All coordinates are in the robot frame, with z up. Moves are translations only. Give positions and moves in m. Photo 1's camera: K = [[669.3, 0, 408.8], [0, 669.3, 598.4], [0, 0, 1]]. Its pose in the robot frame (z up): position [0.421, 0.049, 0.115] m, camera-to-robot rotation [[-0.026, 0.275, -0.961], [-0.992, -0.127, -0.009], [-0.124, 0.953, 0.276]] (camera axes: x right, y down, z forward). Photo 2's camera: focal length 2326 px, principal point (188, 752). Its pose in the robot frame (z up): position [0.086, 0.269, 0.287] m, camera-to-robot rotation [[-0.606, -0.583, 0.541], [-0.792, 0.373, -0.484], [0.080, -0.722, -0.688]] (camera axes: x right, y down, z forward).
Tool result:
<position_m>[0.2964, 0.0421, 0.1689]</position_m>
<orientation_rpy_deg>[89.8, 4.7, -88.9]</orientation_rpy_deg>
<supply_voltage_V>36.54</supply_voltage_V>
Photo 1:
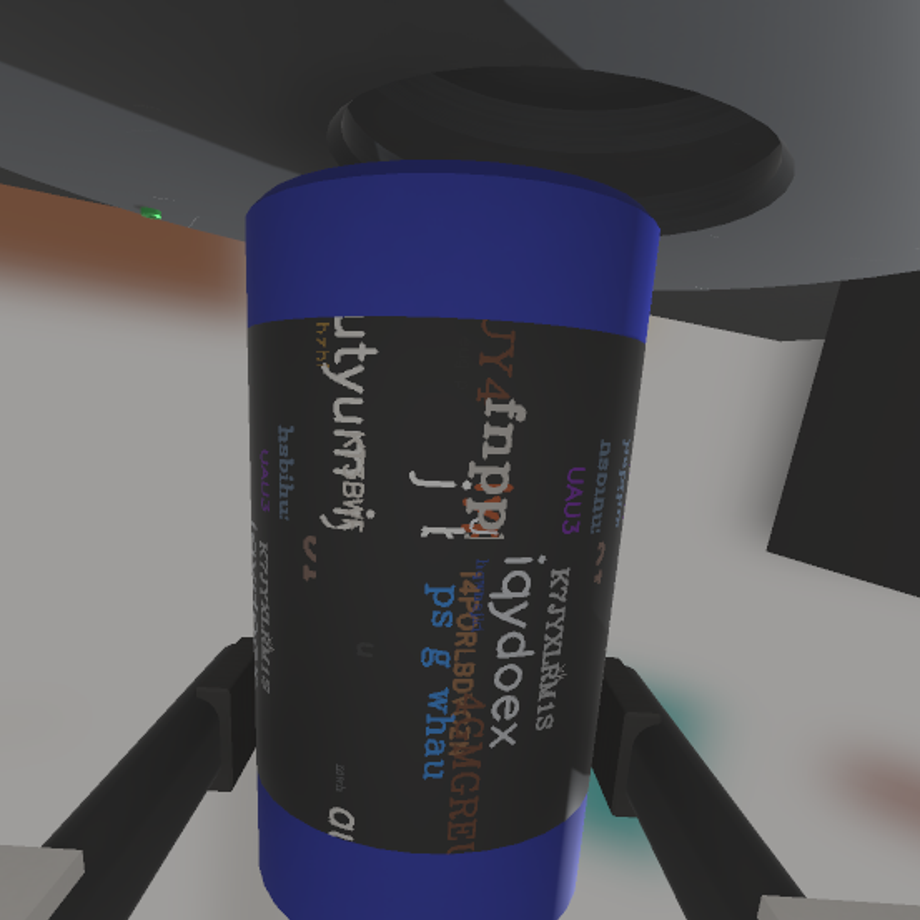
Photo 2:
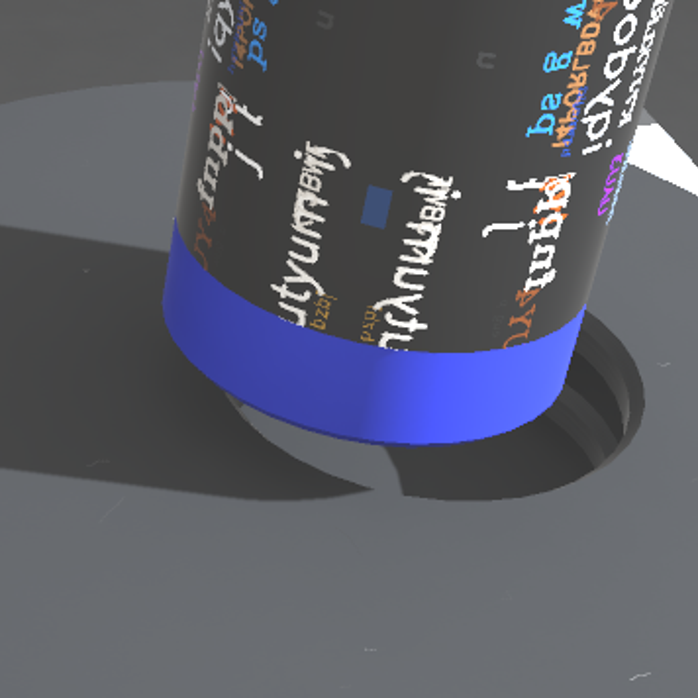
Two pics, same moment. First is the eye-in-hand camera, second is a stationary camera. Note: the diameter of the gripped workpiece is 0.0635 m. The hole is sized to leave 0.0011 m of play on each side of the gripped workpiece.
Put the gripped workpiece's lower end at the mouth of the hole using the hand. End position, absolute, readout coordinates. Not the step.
[0.2946, 0.0279, 0.1597]
